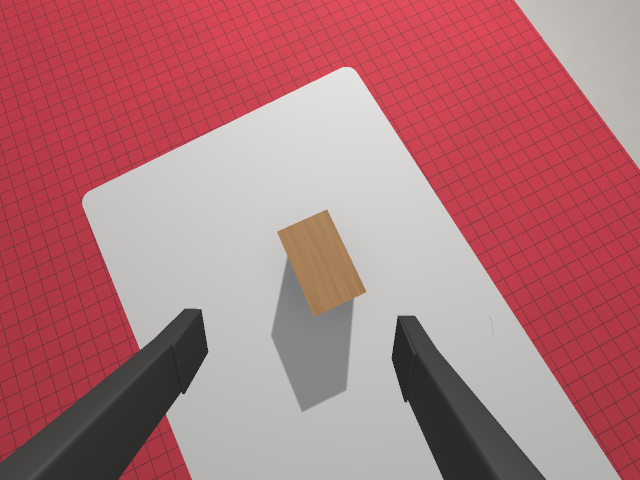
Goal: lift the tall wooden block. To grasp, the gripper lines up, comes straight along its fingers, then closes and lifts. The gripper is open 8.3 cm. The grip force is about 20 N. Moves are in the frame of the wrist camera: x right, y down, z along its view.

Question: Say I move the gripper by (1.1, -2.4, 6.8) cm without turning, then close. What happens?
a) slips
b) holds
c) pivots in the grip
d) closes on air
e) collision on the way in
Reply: b

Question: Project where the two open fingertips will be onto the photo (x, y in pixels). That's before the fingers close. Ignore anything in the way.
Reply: (262, 263) and (382, 267)

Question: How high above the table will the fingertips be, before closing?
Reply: 4.1 cm
